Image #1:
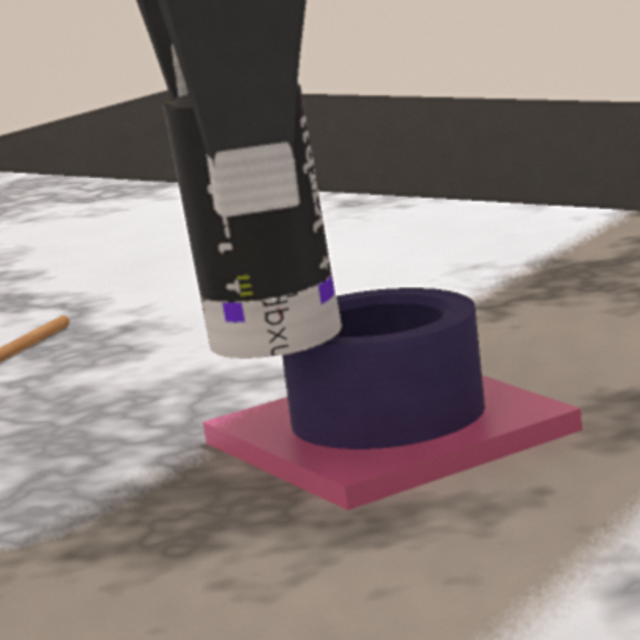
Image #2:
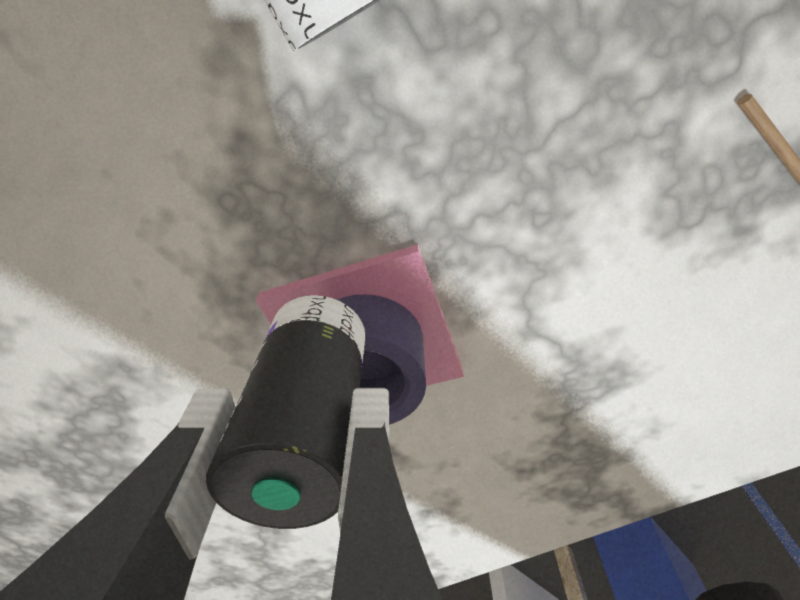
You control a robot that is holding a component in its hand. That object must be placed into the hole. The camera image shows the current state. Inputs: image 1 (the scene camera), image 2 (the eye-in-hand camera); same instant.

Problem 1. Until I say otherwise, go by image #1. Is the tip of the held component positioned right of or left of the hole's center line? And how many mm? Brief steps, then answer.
Tip at (275, 337), hole at (376, 314)
Gap along the axis ≈ 2.4 mm
Pushed straight in, it lands at (276, 347)
Its miss has a component of 103.0 px left
Scale that way ≈ 3.94 px/mm
Offset = 103.0 / 3.94 = 26.1 mm
So: left, 26.1 mm

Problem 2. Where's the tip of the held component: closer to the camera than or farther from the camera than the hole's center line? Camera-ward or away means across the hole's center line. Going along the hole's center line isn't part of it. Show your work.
Image #1: tip at (275, 337), hole at (376, 314)
Image #2: tip at (319, 333), hole at (361, 386)
Let g be the gap along the axis, d the offset away from image #1's camera, and s the offset to the right in image #1
s ≈ -26.1 mm
In image #1 it looks -2.9 mm out along the axis: 0.96 g + 0.27 d + 0.01 s = -2.9
In image #2 it looks -17.1 mm across the axis (right is positive): 1.0 d - 0.06 s = -17.1
Solving: g = 2.5 mm, d = -18.7 mm
So: closer

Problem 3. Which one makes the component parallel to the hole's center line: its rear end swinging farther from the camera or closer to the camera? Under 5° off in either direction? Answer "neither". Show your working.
If it were straight, the component would be seen about 74° from end-on
It's seen about 74° from end-on
Its rear end leans 74 - 74 = 0°
So: neither

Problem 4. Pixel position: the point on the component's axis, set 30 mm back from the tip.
(254, 220)

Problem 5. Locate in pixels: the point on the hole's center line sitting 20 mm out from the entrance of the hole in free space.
(368, 239)

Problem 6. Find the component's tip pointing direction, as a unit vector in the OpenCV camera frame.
[0.13, 0.93, 0.35]

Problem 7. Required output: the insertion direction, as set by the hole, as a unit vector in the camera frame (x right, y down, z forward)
[0.09, 0.94, 0.34]

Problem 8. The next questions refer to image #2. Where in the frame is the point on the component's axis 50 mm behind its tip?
(287, 451)

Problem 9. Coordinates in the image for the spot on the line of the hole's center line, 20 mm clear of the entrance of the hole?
(357, 427)

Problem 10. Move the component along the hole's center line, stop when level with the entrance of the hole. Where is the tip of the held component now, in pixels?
(320, 329)
